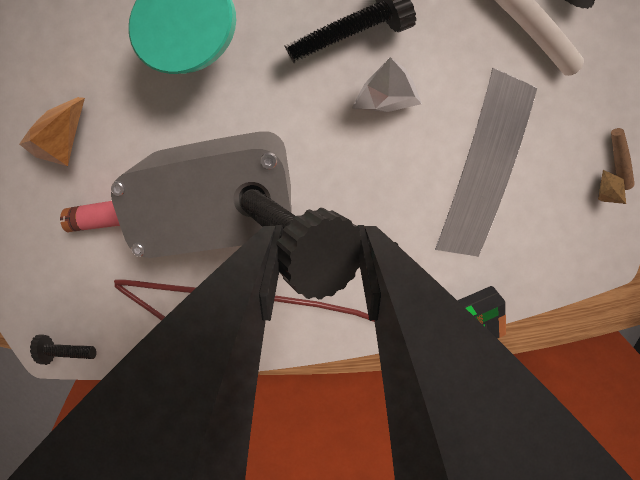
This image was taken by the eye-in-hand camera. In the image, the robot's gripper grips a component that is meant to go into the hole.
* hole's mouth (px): [252, 199]
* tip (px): [251, 200]
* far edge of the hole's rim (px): [248, 212]
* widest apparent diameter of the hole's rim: 28 px
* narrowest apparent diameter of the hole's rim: 26 px
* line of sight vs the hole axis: 21 degrees
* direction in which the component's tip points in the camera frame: [-0.51, -0.36, 0.78]
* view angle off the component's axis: 26 degrees
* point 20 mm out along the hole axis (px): [246, 219]
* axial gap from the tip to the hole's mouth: 2.1 mm
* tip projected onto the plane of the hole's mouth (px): [251, 198]
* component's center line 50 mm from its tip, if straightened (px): [234, 266]
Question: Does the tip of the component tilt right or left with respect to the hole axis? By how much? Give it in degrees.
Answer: left, 24 degrees
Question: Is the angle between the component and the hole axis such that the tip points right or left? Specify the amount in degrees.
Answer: left, 24 degrees
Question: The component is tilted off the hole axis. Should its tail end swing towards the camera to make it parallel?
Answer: no
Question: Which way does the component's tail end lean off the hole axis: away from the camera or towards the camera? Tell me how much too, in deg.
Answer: towards, 11 degrees
